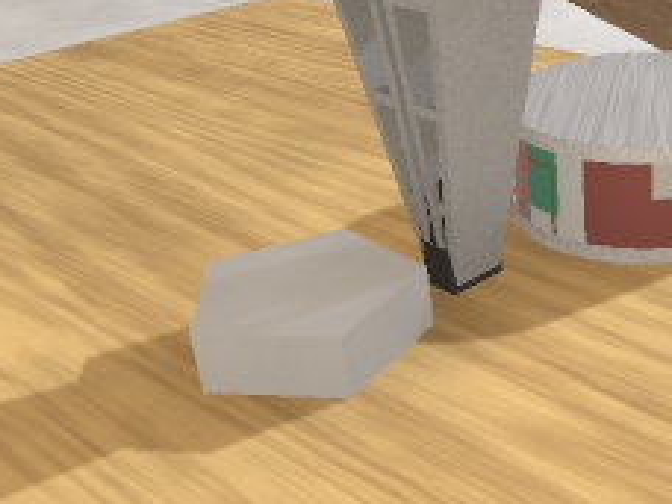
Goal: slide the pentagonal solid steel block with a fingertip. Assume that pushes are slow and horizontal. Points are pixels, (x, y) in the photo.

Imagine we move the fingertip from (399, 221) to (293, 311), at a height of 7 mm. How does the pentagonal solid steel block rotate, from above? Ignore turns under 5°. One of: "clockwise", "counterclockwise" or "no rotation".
counterclockwise
